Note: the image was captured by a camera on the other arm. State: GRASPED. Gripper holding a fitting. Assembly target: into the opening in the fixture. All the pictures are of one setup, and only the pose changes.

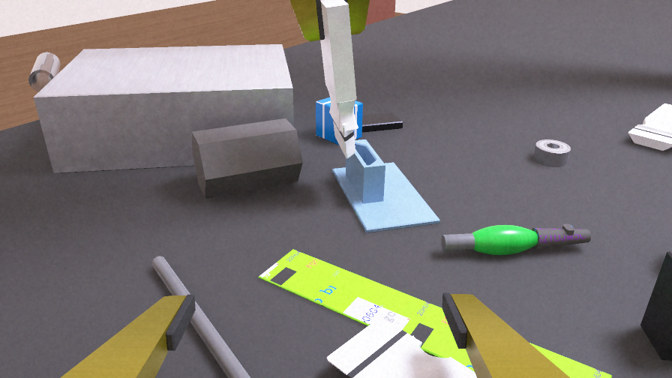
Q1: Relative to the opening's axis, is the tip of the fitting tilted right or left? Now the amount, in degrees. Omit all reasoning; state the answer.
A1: Right, 6.1°
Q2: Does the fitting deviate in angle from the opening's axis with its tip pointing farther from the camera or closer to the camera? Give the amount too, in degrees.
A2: Farther, 2.5°
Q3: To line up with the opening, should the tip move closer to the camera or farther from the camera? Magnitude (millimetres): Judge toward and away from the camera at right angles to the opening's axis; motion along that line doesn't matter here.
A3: Farther, 2.8 mm
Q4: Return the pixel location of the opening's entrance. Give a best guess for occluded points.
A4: (365, 152)

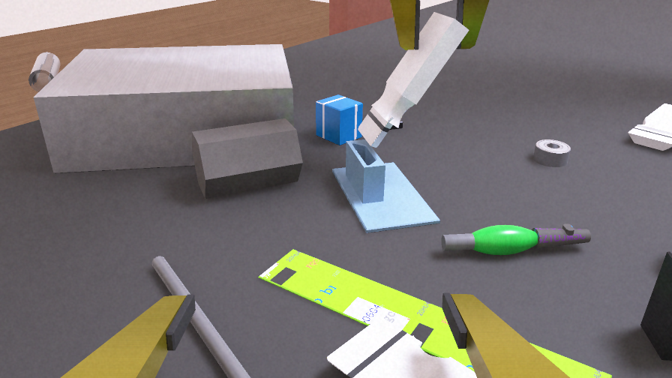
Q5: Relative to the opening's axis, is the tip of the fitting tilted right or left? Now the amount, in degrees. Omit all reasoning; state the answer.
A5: Left, 32.4°
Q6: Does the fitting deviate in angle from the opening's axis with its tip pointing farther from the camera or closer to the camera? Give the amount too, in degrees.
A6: Closer, 13.9°
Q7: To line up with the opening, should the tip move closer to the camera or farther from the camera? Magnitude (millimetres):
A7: Closer, 8.1 mm
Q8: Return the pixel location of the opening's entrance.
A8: (365, 152)

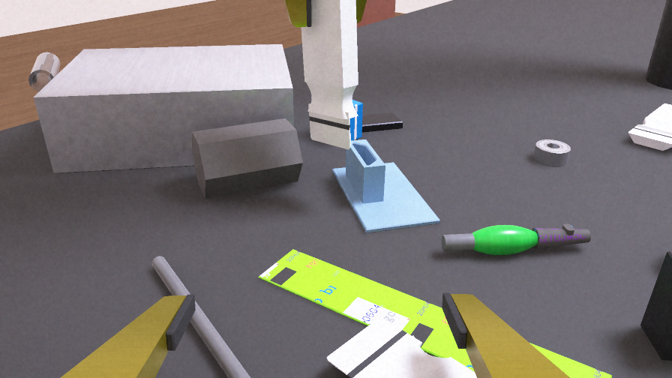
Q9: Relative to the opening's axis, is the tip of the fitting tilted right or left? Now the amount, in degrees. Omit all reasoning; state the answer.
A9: Right, 3.2°
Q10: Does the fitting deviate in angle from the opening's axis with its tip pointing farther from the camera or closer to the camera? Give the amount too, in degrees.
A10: Closer, 6.3°
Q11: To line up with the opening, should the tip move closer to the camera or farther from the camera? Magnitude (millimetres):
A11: Farther, 10.7 mm
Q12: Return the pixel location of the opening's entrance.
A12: (365, 152)

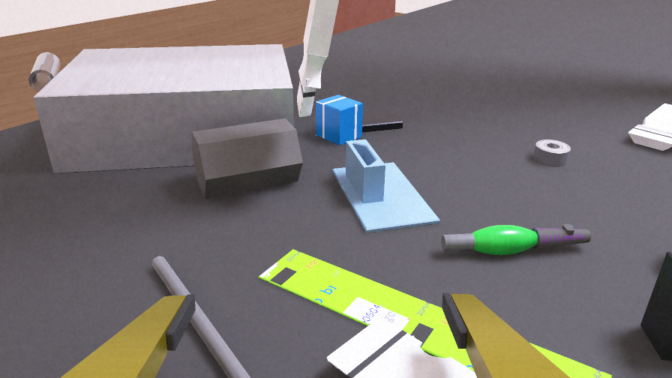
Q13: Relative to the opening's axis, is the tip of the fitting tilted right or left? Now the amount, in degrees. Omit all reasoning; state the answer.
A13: Left, 11.1°
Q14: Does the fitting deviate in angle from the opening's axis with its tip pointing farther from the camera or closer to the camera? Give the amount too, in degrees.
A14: Closer, 3.0°
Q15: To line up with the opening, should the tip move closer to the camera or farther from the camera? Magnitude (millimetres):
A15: Farther, 5.3 mm
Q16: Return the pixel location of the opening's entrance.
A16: (365, 152)

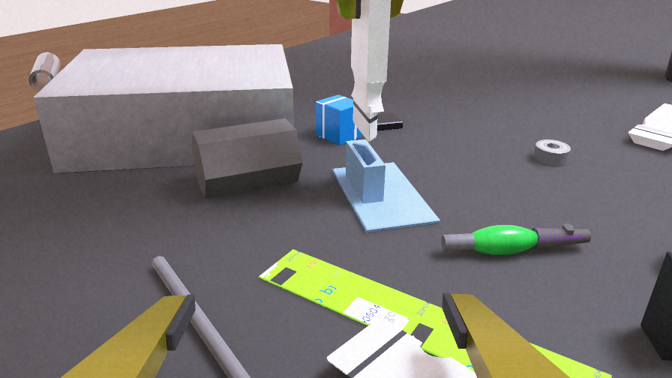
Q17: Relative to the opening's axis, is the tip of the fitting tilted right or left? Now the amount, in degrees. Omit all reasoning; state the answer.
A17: 0.0°
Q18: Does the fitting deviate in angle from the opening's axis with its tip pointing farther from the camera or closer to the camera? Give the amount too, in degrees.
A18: 0.0°
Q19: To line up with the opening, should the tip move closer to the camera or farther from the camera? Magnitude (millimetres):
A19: 0.0 mm
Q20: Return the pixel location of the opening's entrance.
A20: (365, 152)

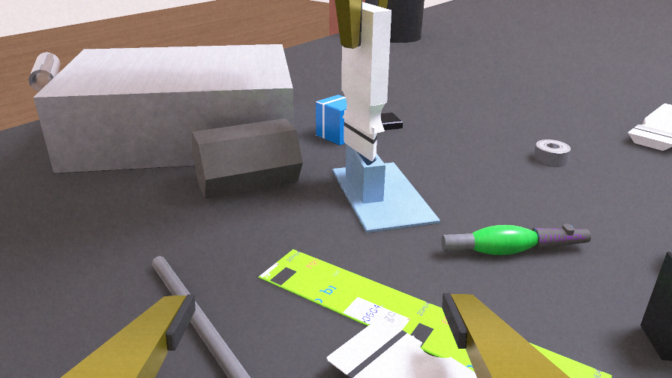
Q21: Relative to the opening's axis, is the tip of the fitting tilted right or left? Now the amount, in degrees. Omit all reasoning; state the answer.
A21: Right, 0.4°
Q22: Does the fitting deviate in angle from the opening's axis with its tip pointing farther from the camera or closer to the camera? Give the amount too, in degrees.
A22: Farther, 0.2°
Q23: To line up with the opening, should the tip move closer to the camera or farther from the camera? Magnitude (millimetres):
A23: Closer, 1.8 mm
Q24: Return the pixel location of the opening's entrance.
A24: (365, 152)

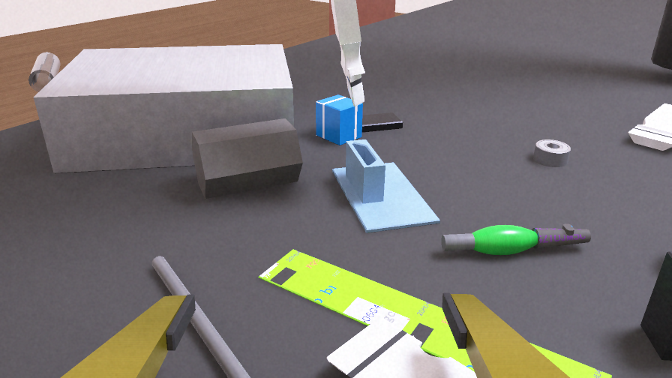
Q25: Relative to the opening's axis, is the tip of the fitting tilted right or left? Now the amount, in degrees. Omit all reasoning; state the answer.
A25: Right, 9.5°
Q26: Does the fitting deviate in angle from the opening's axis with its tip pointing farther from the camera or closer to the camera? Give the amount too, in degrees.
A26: Closer, 0.9°
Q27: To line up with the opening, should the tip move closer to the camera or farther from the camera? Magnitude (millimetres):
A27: Closer, 1.1 mm
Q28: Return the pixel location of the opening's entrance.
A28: (365, 152)
